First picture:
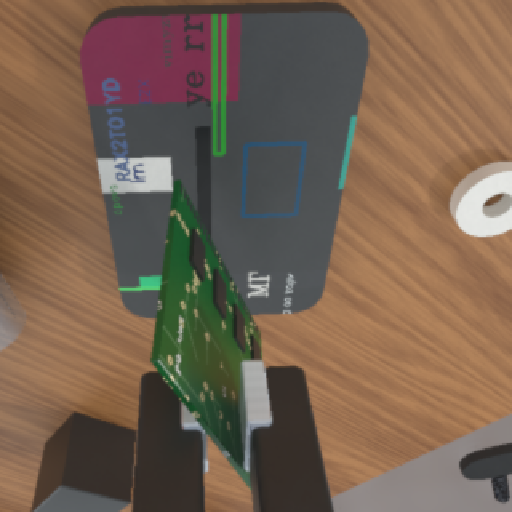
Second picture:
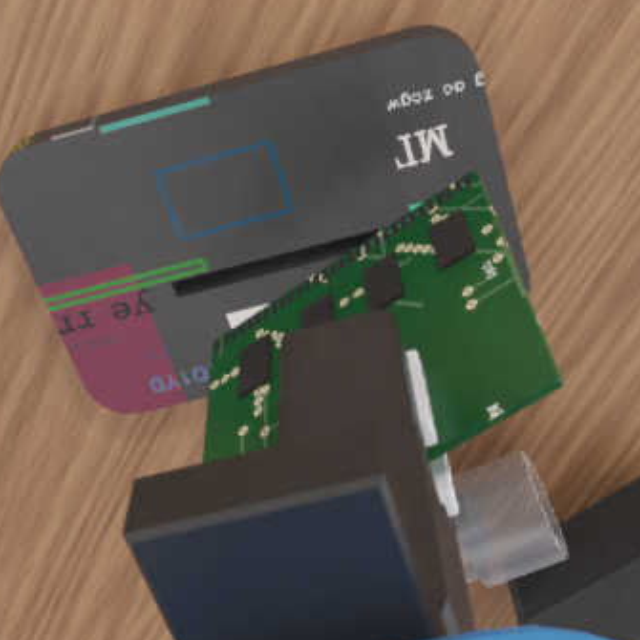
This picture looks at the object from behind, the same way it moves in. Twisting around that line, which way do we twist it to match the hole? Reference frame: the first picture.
Clockwise.
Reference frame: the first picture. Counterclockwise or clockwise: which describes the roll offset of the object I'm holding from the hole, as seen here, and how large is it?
Counterclockwise, 22°.
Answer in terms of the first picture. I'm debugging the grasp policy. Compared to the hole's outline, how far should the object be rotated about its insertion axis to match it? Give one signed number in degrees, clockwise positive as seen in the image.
22°
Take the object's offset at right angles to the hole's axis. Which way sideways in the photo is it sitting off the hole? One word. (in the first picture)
right
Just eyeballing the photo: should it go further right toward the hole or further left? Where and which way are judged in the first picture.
It should go further left.
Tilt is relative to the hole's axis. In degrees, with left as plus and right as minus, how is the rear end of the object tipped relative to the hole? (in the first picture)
+4°
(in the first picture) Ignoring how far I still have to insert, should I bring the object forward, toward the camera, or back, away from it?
I should bring it forward.
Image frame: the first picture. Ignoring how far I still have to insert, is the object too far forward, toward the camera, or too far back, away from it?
It's too far back.
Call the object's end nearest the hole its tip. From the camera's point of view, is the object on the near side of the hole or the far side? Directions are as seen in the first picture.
The far side.
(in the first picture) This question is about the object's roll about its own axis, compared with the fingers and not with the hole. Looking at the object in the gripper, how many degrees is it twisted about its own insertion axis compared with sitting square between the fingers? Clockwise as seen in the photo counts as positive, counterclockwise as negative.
-22°
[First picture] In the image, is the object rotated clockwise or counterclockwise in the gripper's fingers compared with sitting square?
counterclockwise
